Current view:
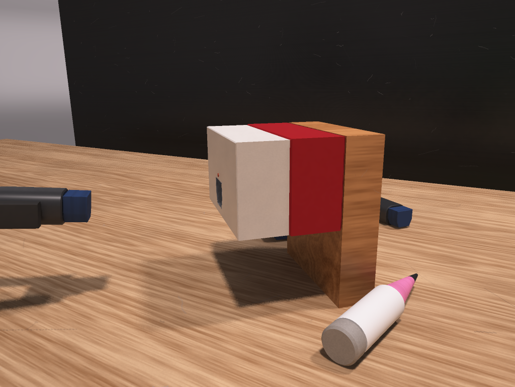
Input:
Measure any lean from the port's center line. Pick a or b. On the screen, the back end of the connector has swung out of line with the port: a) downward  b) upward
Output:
b
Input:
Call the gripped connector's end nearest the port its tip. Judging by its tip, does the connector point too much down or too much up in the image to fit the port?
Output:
down
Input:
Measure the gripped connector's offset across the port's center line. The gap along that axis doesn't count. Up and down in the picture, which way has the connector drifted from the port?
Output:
Down
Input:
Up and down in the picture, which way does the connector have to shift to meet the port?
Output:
Up
